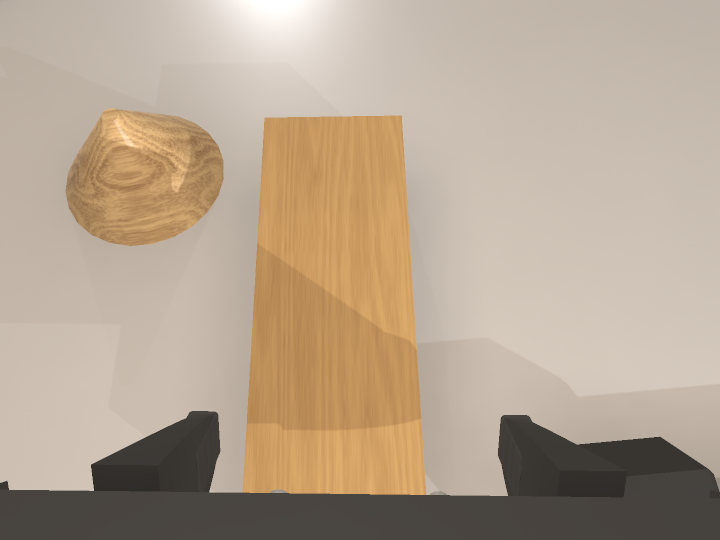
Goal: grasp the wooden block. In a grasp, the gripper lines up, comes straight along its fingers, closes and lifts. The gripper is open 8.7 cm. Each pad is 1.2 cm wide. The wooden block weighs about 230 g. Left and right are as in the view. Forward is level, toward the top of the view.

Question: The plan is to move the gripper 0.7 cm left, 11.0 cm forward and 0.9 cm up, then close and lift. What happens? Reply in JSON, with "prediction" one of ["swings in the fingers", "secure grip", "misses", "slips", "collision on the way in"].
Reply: {"prediction": "misses"}

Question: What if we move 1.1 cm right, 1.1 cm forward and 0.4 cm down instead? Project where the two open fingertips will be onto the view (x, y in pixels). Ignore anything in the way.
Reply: [260, 400] and [527, 403]

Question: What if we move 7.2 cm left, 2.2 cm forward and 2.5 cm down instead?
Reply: [42, 380] and [280, 383]

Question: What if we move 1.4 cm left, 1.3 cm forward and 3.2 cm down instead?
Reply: [204, 410] and [438, 413]

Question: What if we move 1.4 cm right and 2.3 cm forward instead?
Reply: [268, 360] and [533, 363]
